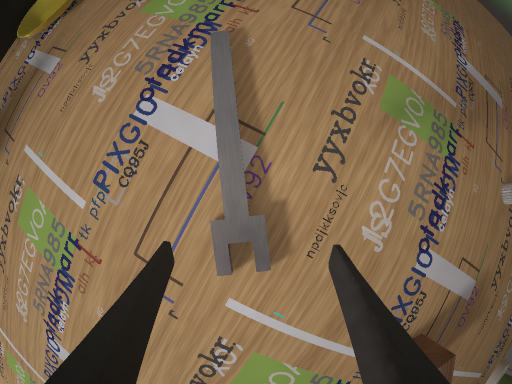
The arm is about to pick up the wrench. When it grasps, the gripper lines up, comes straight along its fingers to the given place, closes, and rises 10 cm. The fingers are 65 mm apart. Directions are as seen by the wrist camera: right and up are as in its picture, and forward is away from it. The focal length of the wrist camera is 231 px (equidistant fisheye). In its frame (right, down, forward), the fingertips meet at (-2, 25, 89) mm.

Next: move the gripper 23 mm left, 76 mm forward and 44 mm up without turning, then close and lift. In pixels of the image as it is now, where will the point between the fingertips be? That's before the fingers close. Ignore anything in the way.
(221, 166)

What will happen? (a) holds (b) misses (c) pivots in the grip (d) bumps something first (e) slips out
a
